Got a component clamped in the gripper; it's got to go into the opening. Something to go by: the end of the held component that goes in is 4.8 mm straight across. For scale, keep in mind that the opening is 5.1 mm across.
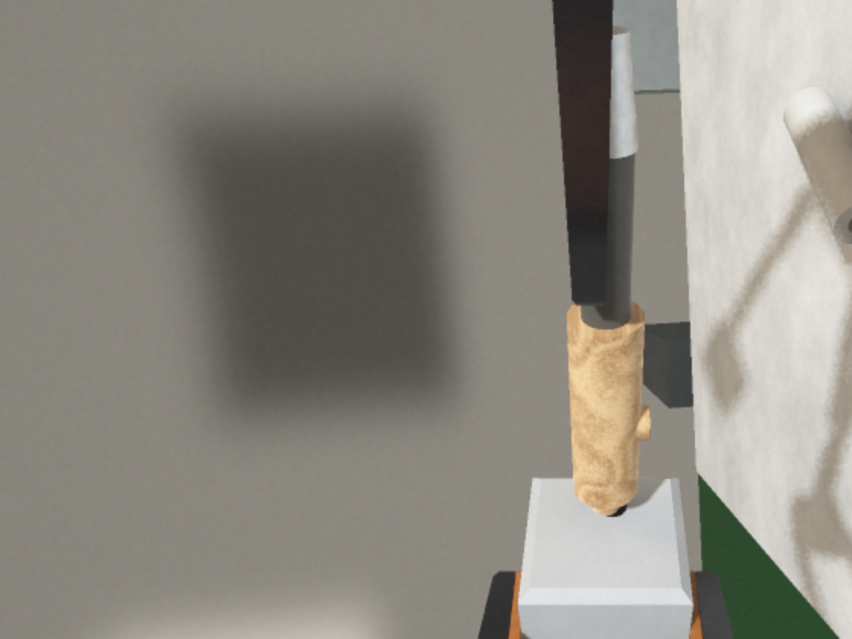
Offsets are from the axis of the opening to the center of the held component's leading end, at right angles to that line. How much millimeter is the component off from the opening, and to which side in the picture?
1.2 mm to the left
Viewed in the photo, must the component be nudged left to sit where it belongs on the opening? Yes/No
No
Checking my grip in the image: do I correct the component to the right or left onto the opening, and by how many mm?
Right, 1.2 mm
